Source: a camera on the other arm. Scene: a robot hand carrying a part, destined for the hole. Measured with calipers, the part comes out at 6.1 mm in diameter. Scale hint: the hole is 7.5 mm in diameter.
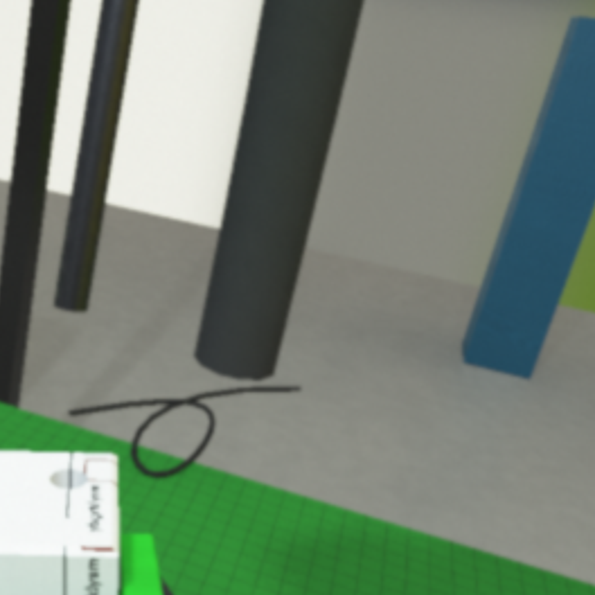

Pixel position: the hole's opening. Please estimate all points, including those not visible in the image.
(68, 478)

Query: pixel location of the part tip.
(70, 307)

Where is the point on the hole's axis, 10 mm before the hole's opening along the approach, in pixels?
(68, 432)

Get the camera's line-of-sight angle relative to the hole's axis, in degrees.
58

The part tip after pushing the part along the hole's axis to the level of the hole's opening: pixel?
(70, 480)

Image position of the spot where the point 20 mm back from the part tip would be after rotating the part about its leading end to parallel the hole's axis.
(70, 194)

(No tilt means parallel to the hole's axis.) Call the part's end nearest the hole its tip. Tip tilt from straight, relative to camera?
8° toward the camera.

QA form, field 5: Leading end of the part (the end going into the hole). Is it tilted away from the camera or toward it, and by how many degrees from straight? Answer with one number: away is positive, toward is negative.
-8°

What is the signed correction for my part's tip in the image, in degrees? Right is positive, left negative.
9°

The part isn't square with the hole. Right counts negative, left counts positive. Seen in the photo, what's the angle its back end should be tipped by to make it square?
9°

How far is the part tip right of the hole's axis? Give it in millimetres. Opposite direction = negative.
0.3

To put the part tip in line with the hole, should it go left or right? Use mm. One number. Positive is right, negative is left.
-0.3
